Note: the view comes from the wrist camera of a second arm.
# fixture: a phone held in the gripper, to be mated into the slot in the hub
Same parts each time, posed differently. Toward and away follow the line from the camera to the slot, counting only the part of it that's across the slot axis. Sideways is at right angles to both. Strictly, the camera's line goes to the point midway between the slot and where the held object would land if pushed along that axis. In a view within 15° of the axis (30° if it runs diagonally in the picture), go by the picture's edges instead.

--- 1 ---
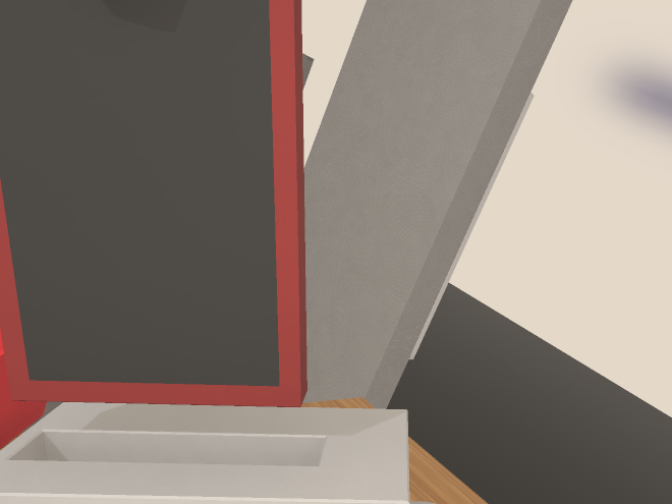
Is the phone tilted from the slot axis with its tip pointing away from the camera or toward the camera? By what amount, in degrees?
0 degrees
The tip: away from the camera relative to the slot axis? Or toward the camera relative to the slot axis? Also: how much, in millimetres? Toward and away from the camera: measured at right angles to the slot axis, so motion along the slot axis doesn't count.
1.8 mm away
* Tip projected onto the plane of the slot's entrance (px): (168, 444)
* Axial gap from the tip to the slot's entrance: 11.9 mm

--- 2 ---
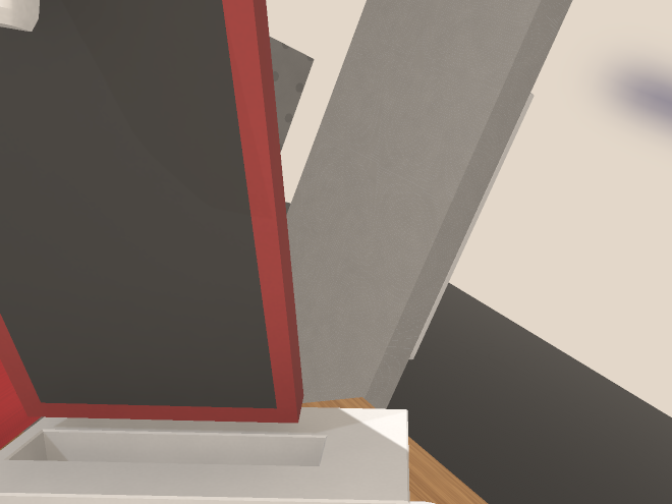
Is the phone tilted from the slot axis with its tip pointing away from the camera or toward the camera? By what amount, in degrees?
19 degrees away
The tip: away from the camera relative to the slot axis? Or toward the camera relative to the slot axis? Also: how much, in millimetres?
9.5 mm away
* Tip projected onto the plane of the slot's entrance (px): (171, 428)
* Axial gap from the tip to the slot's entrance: 5.8 mm

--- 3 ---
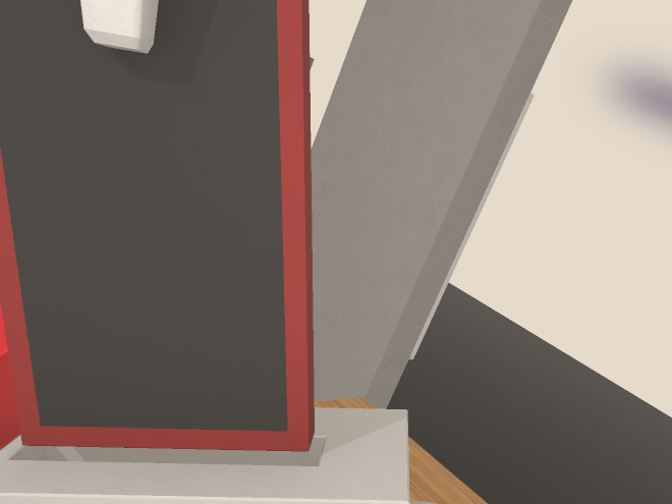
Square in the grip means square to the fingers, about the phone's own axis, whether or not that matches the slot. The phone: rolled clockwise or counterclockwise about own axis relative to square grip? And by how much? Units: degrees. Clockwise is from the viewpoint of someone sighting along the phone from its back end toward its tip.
0 degrees
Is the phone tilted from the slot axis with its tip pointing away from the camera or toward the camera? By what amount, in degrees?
0 degrees
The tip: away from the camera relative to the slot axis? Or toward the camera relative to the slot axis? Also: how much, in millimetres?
0.0 mm
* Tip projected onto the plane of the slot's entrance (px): (174, 446)
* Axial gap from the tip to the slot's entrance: 1.9 mm

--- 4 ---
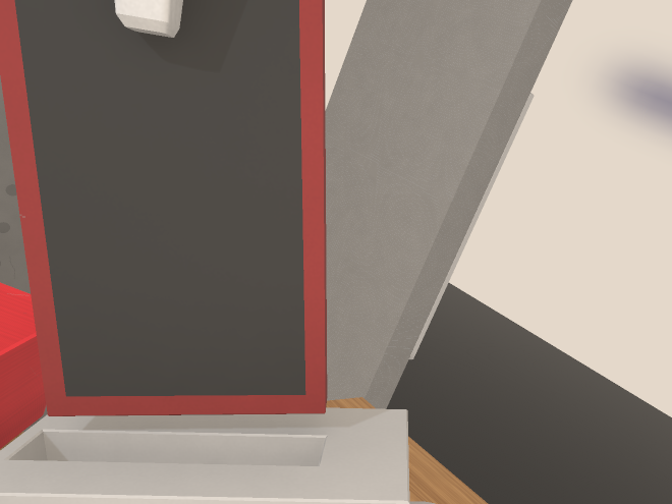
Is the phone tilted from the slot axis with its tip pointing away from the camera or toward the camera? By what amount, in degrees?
0 degrees
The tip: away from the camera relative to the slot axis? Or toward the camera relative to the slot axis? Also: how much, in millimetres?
7.2 mm away
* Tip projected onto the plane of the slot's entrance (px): (196, 429)
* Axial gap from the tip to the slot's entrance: 5.9 mm

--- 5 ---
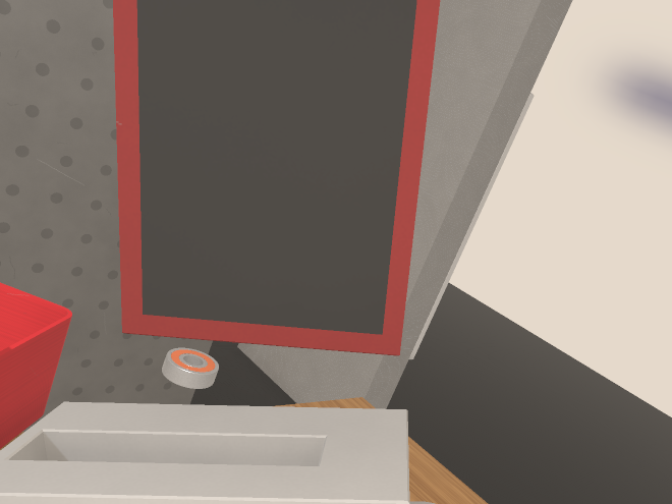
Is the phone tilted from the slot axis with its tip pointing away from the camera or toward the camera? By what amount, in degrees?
3 degrees away
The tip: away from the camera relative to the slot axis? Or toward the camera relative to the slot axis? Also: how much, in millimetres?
4.5 mm away
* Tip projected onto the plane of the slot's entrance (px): (269, 427)
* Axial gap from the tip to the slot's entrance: 22.9 mm
